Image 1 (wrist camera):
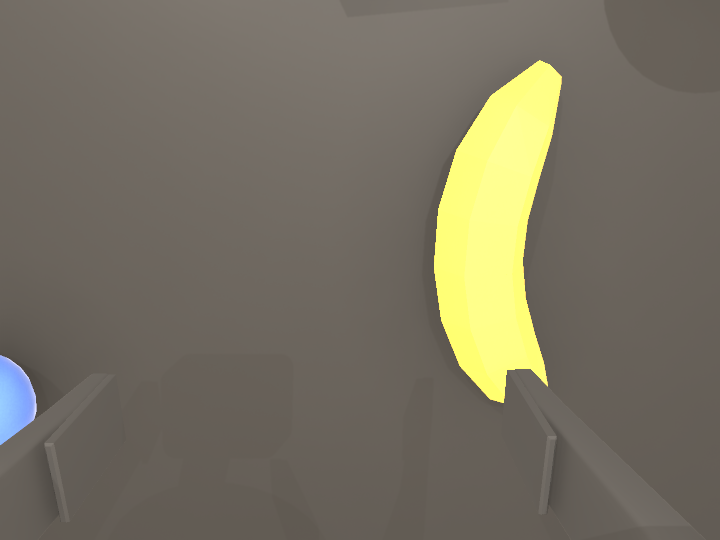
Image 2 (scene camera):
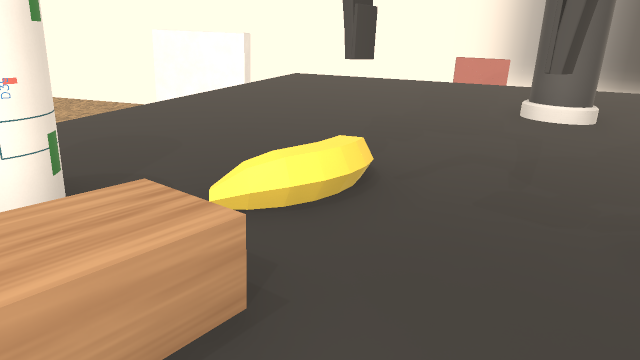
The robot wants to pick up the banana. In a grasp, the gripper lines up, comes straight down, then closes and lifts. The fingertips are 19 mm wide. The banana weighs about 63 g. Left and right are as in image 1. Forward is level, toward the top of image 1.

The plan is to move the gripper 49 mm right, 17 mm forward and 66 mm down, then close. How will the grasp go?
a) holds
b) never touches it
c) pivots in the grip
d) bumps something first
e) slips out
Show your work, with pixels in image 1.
Open fingertips: (328, 266) and (589, 264)
Their height above the table: 8 mm
Way in: clear.
The fingers overlap it by 20 mm from their tips.
Width at the pads: 32 mm
Once gripped, the pads press on it head-on.
Weight: about 63 g
Center of mass: (494, 262), 6 mm horizontally from the middle of where it's gripped
The pads can hold that.
Answer: a

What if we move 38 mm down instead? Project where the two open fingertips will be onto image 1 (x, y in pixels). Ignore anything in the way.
(172, 342) and (469, 339)
